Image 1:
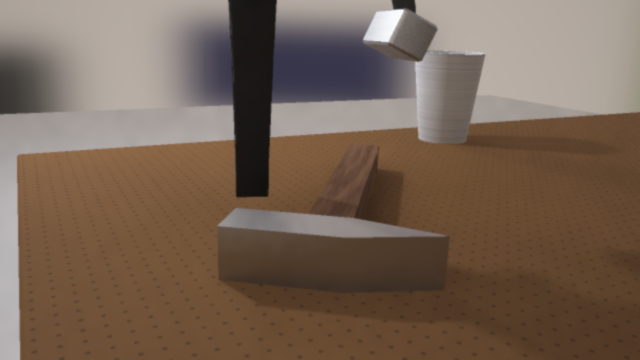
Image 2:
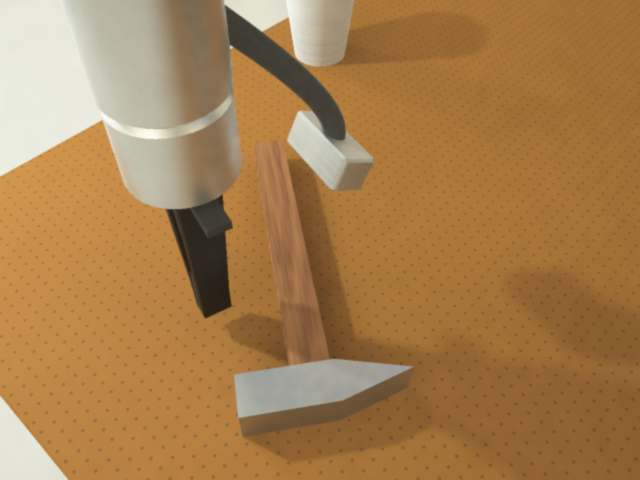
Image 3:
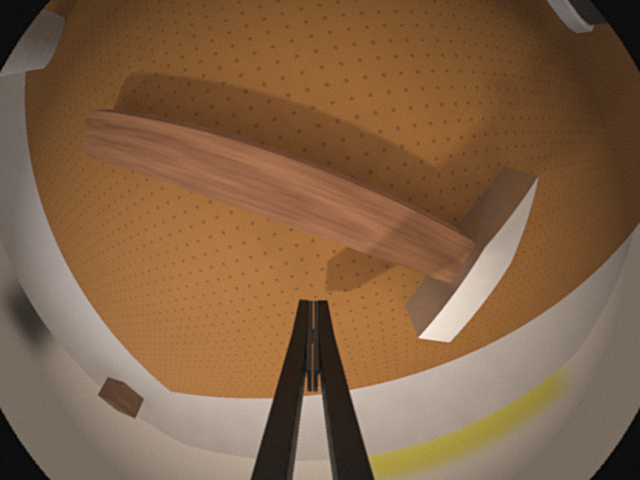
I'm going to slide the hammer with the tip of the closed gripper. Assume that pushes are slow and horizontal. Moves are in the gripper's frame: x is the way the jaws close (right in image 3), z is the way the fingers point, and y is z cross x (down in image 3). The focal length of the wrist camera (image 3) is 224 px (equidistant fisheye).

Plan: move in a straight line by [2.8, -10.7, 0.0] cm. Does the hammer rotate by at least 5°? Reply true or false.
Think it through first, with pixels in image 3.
The push goes from [313, 313] to [390, 95].
In image 3, it goes mostly up.
The center of mass is at [452, 262]. Projected to the push's height, it's at [456, 265].
The push's line passes left of the center of mass.
Pushing up, left of the center of mass, turns it clockwise.
Answer: true

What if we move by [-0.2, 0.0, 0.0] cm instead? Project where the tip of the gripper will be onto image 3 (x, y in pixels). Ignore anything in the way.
[309, 313]

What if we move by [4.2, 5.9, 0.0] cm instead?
[370, 368]

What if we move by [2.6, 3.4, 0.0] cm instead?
[353, 350]

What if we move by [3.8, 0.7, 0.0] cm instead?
[379, 321]

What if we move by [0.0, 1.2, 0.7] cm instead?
[313, 320]

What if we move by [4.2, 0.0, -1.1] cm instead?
[393, 325]

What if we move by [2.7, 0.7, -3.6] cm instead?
[373, 376]
